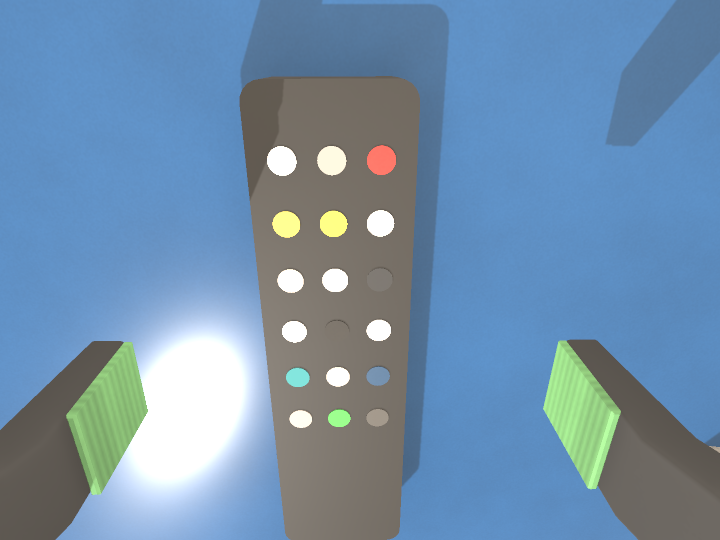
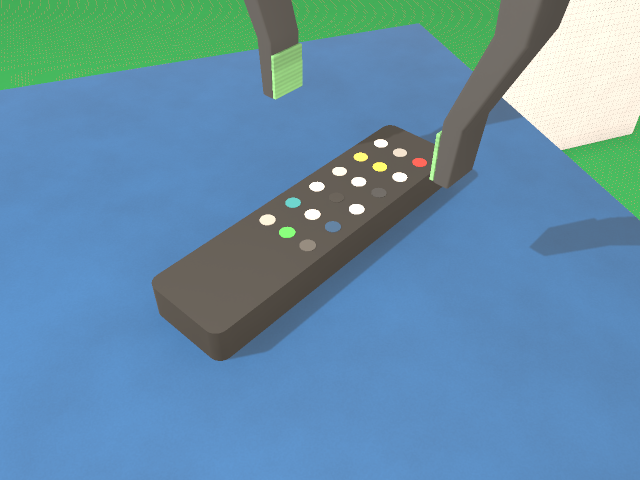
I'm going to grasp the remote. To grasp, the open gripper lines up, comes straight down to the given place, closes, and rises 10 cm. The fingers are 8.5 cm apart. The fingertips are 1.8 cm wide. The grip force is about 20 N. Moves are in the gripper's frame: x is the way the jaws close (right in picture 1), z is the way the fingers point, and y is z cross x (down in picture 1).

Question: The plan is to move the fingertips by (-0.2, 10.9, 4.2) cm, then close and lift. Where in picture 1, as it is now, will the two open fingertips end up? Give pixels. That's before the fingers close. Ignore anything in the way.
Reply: (234, 536) and (451, 533)

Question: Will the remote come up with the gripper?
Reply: No.
